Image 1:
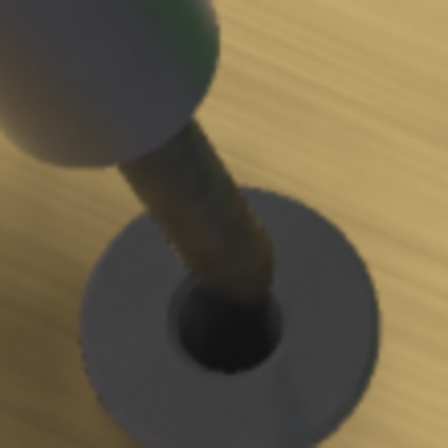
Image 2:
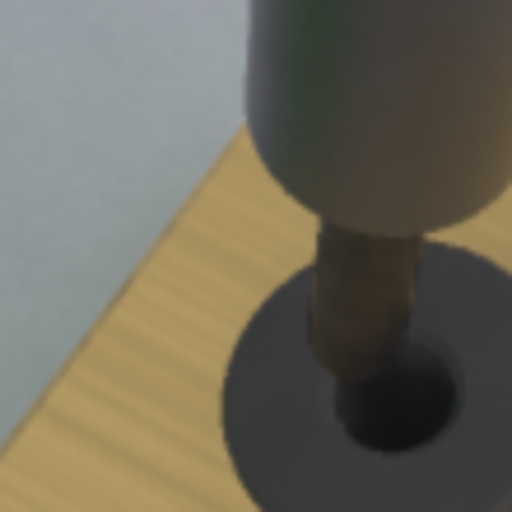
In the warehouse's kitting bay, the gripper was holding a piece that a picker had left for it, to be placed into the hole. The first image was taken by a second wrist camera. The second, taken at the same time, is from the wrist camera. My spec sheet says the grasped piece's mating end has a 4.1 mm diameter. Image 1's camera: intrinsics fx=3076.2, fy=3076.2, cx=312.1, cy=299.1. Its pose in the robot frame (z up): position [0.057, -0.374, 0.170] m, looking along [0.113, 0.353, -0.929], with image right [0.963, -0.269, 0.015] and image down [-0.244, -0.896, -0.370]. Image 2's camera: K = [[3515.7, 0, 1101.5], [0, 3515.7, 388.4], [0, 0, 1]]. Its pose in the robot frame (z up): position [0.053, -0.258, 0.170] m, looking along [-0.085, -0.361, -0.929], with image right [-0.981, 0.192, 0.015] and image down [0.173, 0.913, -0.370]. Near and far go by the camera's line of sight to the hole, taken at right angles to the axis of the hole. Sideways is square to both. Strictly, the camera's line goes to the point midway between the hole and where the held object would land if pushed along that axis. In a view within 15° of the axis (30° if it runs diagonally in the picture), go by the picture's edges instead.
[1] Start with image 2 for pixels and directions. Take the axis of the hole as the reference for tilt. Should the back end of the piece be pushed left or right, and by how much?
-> Left, 11°

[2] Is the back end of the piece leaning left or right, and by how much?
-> Right, 11°

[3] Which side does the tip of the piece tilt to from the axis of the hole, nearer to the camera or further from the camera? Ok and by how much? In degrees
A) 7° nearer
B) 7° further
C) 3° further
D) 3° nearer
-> B

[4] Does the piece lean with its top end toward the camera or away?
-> toward

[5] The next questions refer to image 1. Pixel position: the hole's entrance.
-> [230, 320]

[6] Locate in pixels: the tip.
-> [263, 306]

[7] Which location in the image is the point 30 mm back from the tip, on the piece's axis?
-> [92, 44]

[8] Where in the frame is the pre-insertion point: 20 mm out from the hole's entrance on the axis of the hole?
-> [225, 154]

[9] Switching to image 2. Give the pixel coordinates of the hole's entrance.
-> [392, 391]

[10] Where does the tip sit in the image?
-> [349, 383]

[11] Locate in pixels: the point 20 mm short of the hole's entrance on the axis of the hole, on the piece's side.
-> [303, 199]

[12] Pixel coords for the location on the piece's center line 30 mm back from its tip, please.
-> [393, 92]

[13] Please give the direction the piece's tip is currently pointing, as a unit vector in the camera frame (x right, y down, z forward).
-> [-0.25, 0.34, 0.91]

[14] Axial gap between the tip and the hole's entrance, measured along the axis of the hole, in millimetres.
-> 1.3 mm

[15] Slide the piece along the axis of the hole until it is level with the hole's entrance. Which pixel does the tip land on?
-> [354, 393]

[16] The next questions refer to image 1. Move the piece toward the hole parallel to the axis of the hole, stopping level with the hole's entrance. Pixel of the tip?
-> [263, 316]

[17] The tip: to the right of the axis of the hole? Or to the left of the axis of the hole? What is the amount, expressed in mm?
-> Right, 1.7 mm

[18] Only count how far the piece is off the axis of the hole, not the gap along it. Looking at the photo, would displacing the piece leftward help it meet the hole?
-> Yes
